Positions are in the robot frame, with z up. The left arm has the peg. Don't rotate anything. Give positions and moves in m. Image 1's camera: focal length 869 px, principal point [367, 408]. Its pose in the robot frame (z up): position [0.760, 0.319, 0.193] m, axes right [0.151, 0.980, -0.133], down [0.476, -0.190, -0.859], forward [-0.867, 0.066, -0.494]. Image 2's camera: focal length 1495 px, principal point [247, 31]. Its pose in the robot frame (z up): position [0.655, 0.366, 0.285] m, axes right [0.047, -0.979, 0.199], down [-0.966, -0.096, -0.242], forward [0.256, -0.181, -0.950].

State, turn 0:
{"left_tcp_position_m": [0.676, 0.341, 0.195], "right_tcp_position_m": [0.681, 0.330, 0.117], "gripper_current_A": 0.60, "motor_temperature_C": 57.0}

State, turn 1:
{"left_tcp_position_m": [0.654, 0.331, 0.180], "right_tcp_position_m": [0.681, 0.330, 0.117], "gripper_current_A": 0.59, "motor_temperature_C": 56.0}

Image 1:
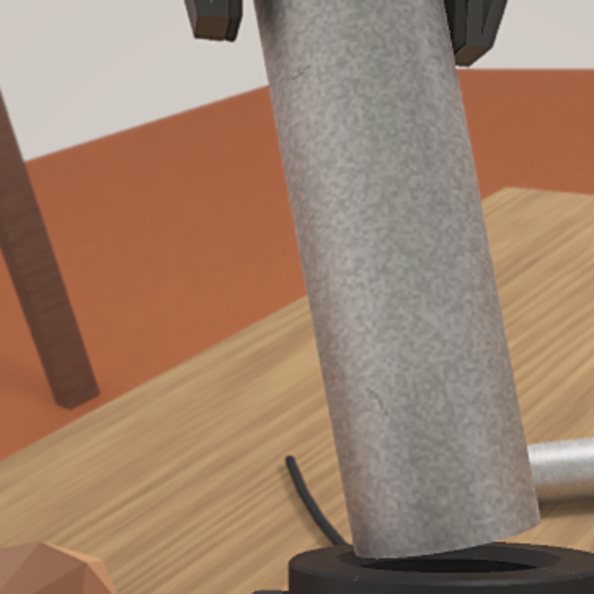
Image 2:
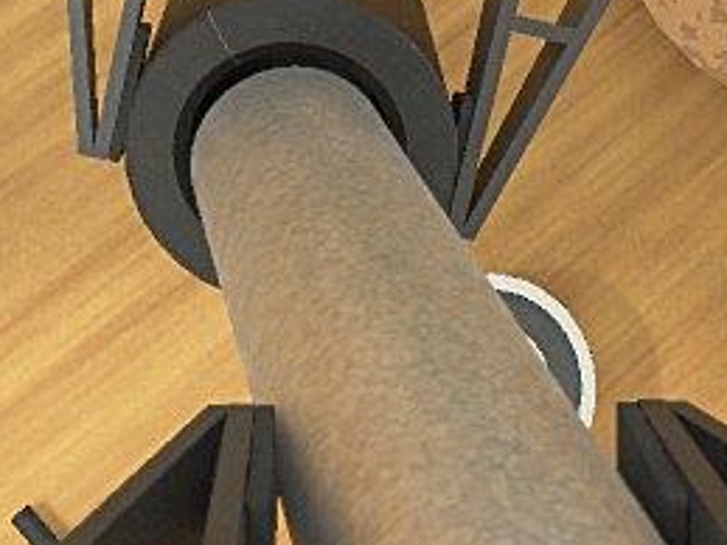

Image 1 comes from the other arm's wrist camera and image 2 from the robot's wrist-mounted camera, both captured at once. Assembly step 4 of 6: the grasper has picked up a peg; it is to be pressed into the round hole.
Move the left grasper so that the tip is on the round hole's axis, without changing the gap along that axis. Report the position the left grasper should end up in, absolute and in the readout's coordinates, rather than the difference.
[0.654, 0.331, 0.180]
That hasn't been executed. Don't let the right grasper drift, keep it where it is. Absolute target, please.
[0.681, 0.330, 0.117]
